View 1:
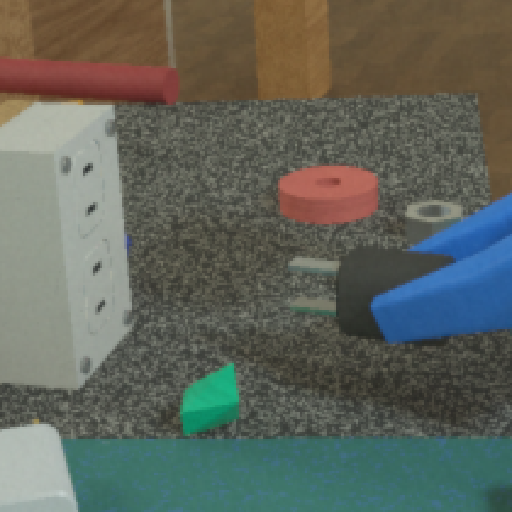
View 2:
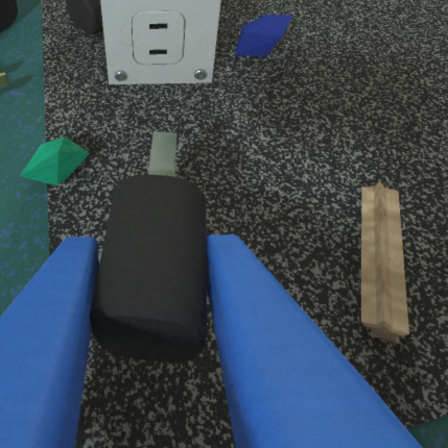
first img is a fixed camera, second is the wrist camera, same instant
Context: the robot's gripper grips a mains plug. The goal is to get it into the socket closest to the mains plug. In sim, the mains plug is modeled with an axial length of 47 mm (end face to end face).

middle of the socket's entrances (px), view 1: [98, 286]
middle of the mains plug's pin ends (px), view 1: [292, 283]
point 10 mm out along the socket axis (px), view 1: [129, 289]
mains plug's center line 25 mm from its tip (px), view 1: [373, 293]
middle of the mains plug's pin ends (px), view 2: [164, 148]
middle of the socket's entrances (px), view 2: [158, 39]
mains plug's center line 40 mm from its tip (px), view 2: [150, 300]
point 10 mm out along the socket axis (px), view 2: [159, 54]
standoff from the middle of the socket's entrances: 61 mm
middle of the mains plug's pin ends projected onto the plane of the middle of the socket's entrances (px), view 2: [158, 27]
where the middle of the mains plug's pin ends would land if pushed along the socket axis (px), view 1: [97, 270]
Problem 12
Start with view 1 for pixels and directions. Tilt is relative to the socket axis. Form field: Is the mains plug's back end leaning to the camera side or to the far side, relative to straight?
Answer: The back end leans 6.2° to the camera side.
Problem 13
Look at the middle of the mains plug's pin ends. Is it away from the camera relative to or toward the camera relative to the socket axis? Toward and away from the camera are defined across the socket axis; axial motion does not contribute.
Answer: toward
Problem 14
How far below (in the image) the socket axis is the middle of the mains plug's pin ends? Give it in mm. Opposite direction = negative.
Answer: -5
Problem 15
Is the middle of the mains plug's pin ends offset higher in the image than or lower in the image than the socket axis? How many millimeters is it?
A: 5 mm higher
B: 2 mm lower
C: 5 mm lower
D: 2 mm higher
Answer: A
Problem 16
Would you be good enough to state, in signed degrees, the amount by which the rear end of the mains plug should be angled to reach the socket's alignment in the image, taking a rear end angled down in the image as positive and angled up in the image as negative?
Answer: -2.6°
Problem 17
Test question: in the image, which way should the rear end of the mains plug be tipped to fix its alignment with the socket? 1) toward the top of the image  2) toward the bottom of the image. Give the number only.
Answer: 1
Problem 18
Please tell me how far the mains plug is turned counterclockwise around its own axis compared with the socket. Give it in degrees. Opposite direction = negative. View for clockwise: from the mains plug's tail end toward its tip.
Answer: 0.0
